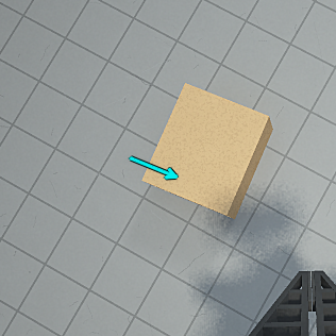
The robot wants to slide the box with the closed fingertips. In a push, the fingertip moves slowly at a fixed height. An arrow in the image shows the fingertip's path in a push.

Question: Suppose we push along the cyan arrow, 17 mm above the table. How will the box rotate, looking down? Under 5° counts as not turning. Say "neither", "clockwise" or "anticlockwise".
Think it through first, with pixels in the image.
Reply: The push goes from (131, 158) to (175, 176).
In the image, it goes mostly right.
The center of mass is at (210, 153).
The push's line passes below the center of mass.
Pushing right, below the center of mass, turns it counterclockwise.
Answer: anticlockwise
